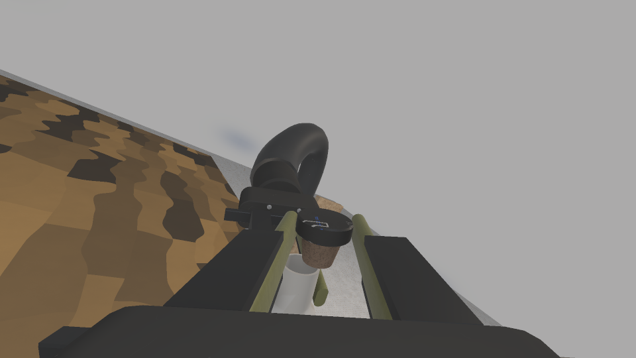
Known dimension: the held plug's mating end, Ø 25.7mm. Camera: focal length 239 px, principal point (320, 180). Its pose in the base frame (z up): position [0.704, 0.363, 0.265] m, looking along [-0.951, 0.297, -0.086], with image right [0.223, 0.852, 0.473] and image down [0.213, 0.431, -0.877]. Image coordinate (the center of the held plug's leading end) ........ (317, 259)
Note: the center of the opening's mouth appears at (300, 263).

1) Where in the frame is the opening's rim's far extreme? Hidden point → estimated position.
(303, 255)
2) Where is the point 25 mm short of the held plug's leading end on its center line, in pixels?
(324, 224)
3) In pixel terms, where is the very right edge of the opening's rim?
(317, 268)
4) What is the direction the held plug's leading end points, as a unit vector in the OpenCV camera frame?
[-0.18, 0.96, 0.20]
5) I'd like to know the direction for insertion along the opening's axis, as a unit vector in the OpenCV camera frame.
[-0.24, 0.96, 0.16]
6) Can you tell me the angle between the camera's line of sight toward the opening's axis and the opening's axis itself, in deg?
61.3°
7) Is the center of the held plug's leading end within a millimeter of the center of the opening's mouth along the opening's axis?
No
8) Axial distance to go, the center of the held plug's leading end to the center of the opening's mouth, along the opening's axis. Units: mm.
16.4 mm
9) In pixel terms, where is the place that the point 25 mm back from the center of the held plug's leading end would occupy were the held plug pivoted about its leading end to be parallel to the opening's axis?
(326, 224)
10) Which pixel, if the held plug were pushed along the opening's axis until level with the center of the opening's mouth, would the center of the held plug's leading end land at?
(311, 282)
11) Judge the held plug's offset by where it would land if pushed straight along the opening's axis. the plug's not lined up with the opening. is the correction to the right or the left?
to the left
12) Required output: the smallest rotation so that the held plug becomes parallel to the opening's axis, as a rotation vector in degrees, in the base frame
[-4, -1, 0]
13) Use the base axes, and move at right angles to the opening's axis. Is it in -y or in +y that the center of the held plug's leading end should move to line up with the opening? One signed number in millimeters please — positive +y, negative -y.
-3.8
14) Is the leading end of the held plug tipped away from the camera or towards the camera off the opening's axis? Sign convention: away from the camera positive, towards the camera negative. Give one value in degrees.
+2.5
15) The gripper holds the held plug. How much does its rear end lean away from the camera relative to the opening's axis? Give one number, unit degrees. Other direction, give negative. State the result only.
-2.5
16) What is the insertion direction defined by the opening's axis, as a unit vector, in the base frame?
[0.00, 0.25, -0.97]
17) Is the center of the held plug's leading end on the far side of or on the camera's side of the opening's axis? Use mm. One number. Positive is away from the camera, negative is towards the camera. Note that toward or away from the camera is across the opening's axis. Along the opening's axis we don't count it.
-19.6
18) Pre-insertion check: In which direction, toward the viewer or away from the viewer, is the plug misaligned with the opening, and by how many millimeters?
Toward the viewer, 19.6 mm
